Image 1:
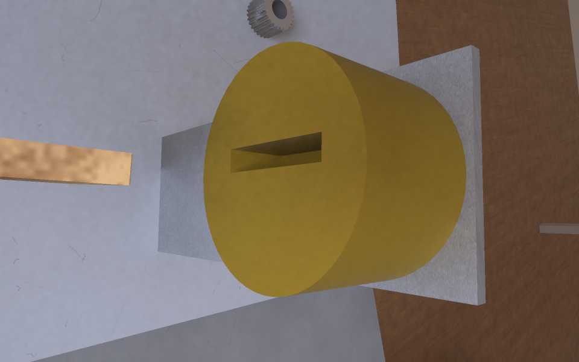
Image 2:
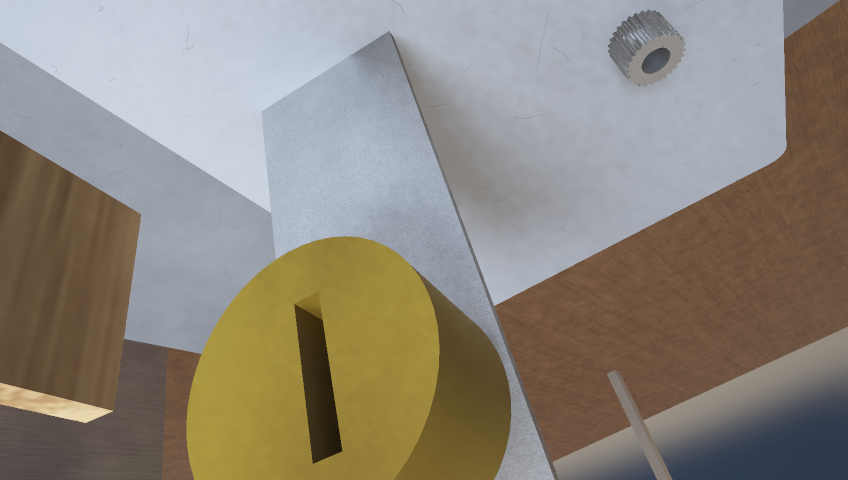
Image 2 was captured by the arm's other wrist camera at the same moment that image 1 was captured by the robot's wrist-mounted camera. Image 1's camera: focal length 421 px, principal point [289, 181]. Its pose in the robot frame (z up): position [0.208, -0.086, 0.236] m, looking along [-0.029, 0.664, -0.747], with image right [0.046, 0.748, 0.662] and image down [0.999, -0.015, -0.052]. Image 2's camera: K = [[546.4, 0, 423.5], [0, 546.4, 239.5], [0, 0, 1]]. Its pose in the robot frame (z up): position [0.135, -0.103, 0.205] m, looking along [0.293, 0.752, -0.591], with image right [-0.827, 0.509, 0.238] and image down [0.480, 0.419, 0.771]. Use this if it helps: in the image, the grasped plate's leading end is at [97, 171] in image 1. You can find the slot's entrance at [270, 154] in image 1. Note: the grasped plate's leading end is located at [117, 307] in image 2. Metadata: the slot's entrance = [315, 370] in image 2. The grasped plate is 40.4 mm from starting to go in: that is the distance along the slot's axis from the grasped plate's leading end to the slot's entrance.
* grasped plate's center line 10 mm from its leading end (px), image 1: [36, 165]
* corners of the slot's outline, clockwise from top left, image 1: [230, 149], [321, 131], [321, 161], [230, 172]
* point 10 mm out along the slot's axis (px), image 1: [237, 150]
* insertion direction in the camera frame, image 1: [0.75, 0.06, 0.66]
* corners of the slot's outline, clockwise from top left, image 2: [294, 303], [318, 291], [342, 451], [312, 463]
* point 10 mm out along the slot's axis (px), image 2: [284, 355]
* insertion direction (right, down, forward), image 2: [0.44, 0.45, 0.77]
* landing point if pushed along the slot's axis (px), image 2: [286, 376]
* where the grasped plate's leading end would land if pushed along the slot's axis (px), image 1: [266, 183]
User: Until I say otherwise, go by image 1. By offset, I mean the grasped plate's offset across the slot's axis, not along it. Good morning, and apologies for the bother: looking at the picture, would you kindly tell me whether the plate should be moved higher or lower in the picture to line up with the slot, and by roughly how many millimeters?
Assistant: Higher, by 7.3 mm
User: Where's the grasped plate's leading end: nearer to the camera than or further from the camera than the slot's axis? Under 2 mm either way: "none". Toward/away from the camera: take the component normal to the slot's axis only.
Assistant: none
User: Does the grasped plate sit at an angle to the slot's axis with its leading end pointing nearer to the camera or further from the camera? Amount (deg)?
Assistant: 0 deg
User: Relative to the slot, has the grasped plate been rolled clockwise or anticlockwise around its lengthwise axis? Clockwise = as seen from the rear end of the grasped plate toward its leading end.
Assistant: clockwise
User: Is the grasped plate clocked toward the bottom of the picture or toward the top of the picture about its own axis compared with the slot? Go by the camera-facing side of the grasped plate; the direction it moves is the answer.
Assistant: down
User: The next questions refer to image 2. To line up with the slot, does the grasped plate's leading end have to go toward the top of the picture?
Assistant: yes
